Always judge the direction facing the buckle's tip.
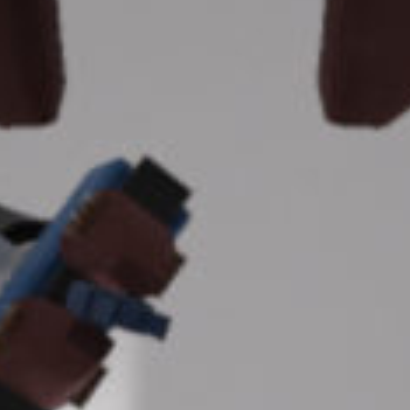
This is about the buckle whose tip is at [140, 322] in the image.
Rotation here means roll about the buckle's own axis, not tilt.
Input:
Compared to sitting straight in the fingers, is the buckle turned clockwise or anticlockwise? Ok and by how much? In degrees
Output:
19.2° anticlockwise
